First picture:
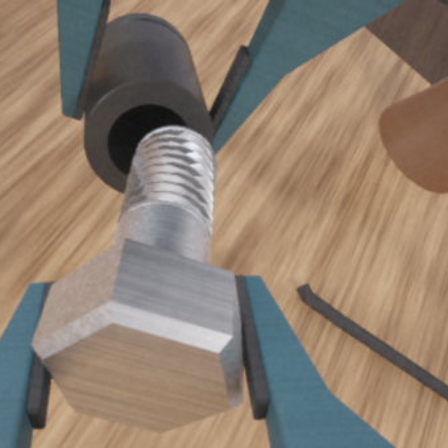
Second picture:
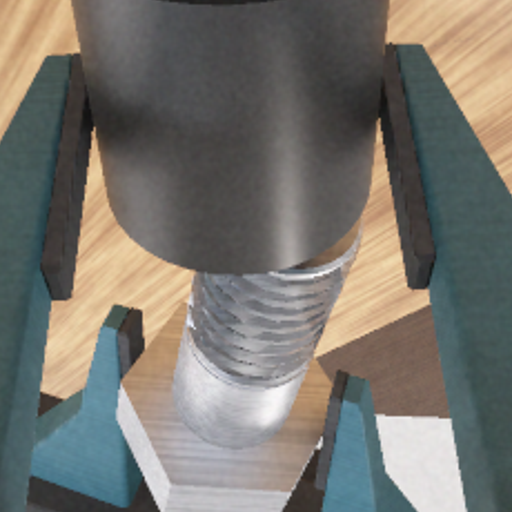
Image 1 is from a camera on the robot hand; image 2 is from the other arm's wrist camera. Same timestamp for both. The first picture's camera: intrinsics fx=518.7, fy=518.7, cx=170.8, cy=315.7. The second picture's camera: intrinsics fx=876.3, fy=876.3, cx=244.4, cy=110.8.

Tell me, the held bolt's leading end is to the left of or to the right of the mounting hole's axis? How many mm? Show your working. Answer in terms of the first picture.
Tip at (175, 162), mounting hole at (149, 144)
Gap along the axis ≈ 5.7 mm
Pushed straight in, it lands at (173, 149)
Its miss has a component of 22.9 px to the right
Scale that way ≈ 4.12 px/mm
Offset = 22.9 / 4.12 = 5.6 mm
Answer: right, 5.6 mm
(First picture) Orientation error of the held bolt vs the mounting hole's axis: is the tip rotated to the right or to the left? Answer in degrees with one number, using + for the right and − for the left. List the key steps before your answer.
Tip at (175, 162)
50 mm back along its center line: (149, 323)
If it were straight, that would be at (205, 321)
The difference has a component of 55.4 px to the left
At about 5.73 px/mm, that's 55.4 / 5.73 = 9.7 mm
Its tail end leans asin(9.7 / 50) = 11° that way, so its tip points to the right
Answer: 11
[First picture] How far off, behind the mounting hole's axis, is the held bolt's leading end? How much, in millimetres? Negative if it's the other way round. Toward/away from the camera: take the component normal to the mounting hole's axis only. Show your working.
The first picture: tip at (175, 162), mounting hole at (149, 144)
The second picture: tip at (288, 206), mounting hole at (238, 172)
Let g be the gap along the axis, d the offset away from the first picture's camera, and s the offset to the right in the first picture
s ≈ 5.6 mm
In the first picture it looks 4.6 mm out along the axis: 0.51 g + 0.86 d - 0.04 s = 4.6
In the second picture it looks 4.5 mm out along the axis: 0.71 g - 0.62 d + 0.33 s = 4.5
Solving: g = 5.7 mm, d = 2.2 mm
Answer: 2.2
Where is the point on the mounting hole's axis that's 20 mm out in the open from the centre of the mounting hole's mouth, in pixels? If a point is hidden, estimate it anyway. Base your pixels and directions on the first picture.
(155, 193)
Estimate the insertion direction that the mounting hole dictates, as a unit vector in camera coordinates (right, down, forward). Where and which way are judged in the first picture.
[-0.10, -0.75, 0.66]
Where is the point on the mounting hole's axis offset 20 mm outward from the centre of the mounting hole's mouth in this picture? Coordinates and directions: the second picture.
(242, 278)
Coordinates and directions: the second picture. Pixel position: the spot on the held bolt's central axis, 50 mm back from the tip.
(230, 396)
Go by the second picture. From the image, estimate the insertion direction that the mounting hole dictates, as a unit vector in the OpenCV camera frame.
[-0.02, -0.76, -0.65]
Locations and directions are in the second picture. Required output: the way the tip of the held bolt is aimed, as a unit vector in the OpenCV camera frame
[0.15, -0.69, -0.70]
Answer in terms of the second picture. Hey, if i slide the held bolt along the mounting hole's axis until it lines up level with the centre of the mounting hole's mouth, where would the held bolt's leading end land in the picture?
(288, 174)
